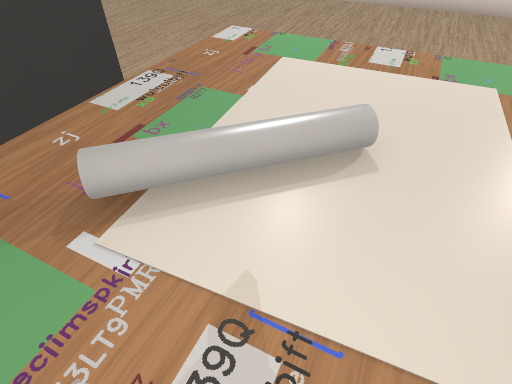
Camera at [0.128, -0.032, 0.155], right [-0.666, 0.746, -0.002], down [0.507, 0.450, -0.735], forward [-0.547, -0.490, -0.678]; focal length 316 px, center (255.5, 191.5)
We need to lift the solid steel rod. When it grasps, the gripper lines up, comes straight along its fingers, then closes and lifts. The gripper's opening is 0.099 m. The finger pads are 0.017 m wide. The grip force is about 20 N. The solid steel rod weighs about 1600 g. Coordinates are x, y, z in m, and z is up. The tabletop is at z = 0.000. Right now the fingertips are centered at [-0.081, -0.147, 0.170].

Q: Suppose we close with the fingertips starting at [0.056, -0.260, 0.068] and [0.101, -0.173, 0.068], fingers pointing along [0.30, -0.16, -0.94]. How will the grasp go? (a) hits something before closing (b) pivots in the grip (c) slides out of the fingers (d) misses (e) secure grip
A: d
